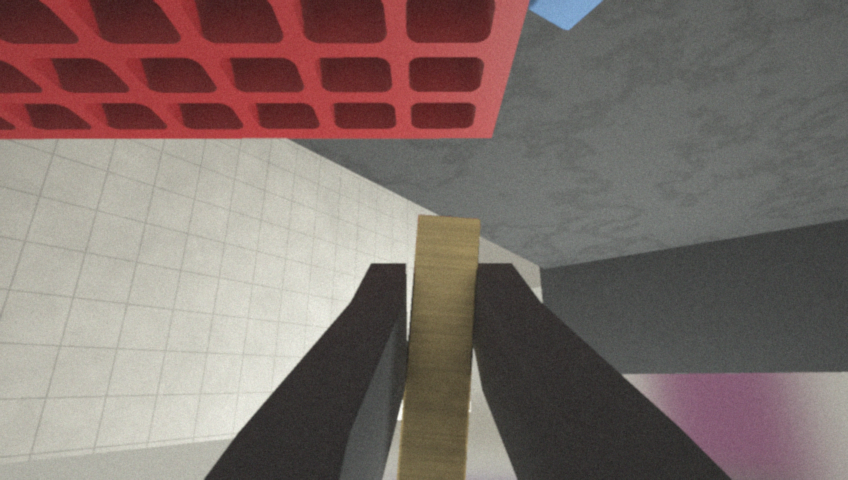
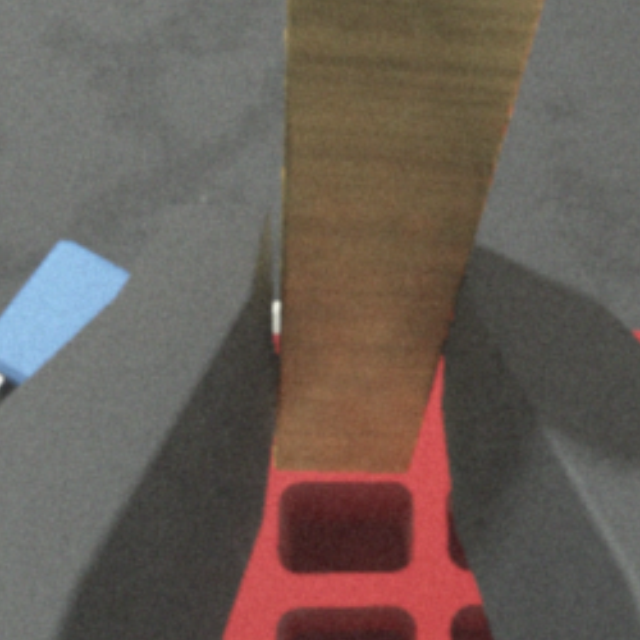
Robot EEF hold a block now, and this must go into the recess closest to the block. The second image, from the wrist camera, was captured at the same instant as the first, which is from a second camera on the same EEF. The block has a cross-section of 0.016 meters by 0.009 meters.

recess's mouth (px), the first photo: (445, 75)
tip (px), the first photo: (448, 220)
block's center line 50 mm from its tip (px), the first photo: (434, 420)
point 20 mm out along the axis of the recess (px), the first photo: (446, 134)
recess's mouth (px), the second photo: (346, 526)
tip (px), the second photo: (342, 438)
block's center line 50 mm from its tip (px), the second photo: (384, 159)
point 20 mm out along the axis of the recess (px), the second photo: (344, 497)
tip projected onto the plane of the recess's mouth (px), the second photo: (346, 517)
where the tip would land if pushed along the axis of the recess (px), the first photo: (445, 78)
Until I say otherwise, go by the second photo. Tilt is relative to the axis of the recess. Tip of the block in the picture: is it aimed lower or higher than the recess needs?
lower
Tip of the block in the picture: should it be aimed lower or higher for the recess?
higher
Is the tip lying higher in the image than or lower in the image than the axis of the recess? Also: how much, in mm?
higher, 1 mm
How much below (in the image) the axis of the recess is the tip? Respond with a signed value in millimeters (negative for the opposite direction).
-1
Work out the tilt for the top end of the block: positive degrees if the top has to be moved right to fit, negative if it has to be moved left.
-4°
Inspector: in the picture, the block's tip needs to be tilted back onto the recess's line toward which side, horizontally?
Right
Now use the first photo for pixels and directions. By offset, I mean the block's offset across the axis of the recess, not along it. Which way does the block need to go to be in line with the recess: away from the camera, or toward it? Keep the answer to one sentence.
It needs to go toward the camera.
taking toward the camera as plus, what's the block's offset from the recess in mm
-1 mm
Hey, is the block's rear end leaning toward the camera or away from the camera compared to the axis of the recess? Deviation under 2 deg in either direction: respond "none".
away
